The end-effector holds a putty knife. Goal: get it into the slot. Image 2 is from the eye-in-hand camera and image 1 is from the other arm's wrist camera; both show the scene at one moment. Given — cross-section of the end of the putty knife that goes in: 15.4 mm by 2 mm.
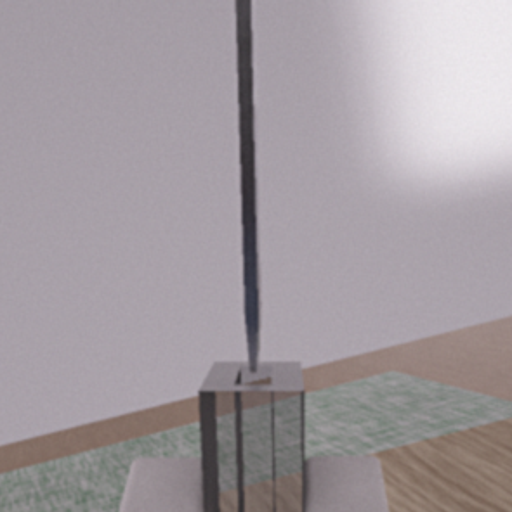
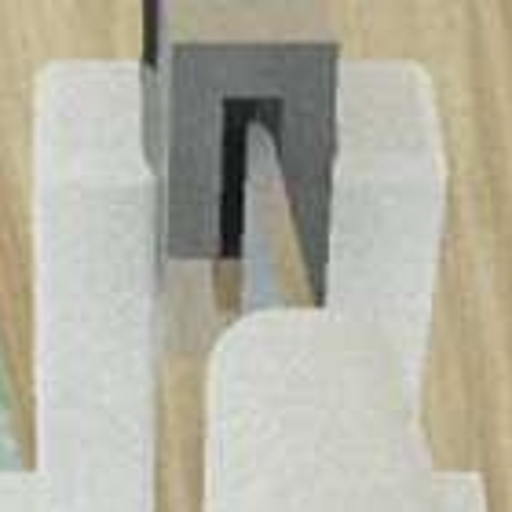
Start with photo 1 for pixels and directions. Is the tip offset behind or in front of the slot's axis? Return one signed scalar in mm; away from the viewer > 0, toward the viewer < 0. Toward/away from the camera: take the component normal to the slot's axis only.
0.5
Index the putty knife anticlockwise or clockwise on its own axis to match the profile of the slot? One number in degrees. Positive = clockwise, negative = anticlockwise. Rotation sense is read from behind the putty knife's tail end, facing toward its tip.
0
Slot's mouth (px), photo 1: (254, 374)
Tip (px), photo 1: (254, 365)
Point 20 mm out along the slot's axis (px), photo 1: (251, 232)
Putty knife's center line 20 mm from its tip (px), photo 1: (251, 222)
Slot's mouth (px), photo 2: (249, 206)
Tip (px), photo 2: (250, 204)
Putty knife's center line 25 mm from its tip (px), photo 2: (269, 297)
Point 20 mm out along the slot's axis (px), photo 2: (264, 278)
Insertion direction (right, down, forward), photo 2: [0.00, -0.51, 0.86]
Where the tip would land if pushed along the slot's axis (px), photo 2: (250, 200)
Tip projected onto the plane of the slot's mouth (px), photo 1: (255, 374)
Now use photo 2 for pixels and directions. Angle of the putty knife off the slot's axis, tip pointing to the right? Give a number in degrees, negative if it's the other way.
0
